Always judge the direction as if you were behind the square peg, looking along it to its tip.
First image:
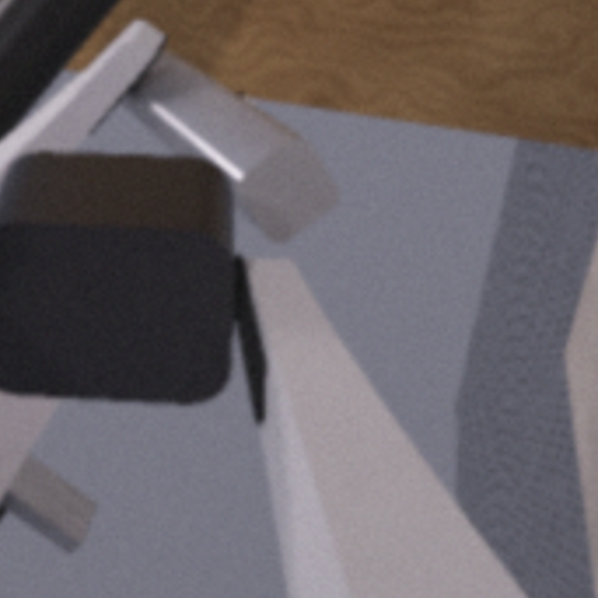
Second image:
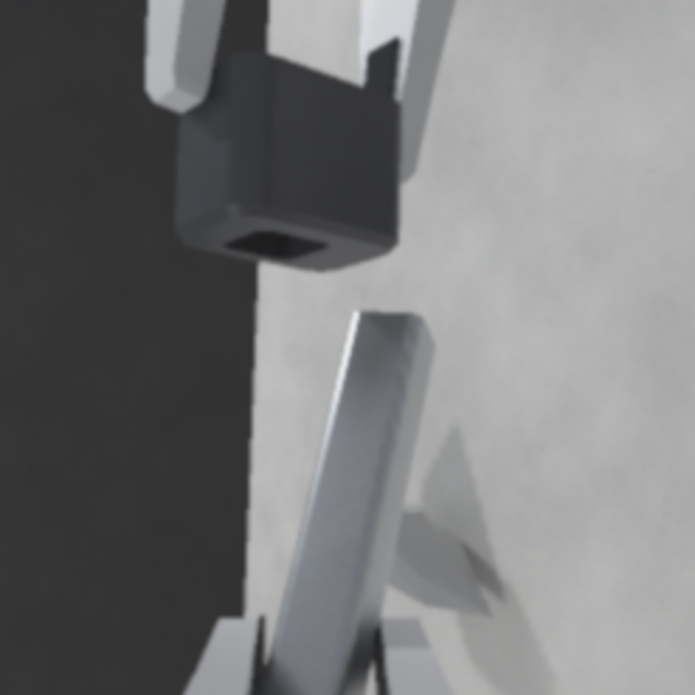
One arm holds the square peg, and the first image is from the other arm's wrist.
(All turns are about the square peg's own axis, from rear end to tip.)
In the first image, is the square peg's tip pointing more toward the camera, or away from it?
Toward
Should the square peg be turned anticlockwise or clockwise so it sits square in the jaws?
Clockwise
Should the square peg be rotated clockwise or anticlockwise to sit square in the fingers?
Clockwise
